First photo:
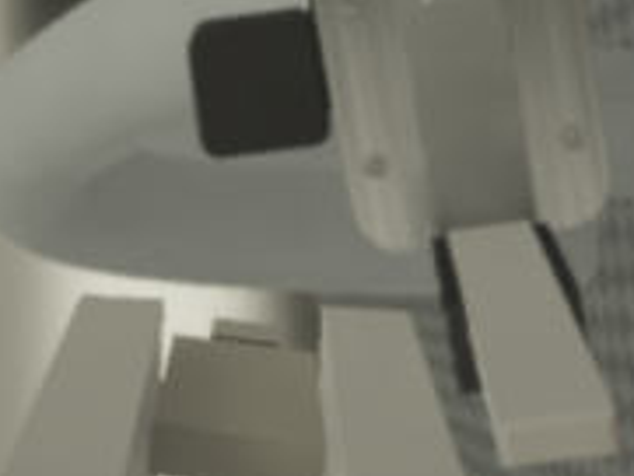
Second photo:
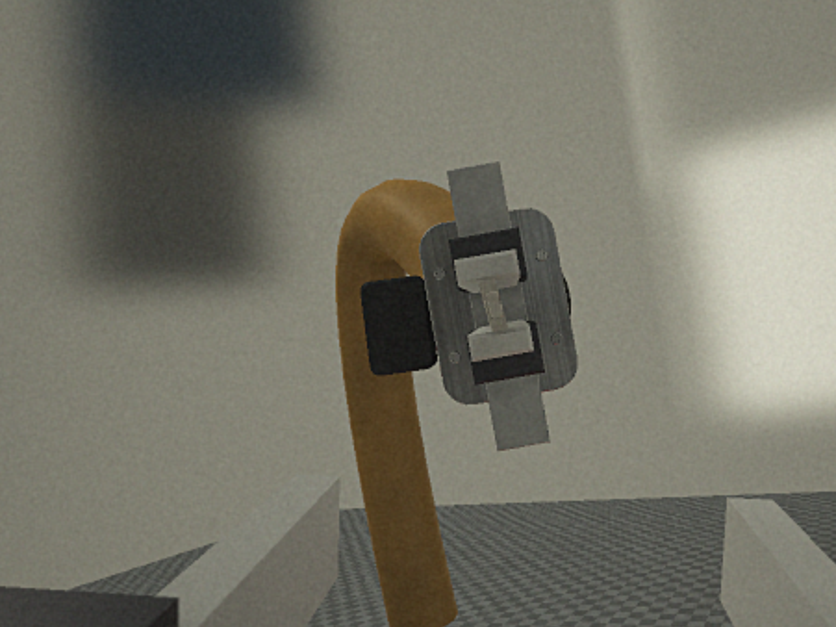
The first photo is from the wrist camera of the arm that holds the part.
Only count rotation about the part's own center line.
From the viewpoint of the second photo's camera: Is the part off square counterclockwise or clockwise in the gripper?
Counterclockwise
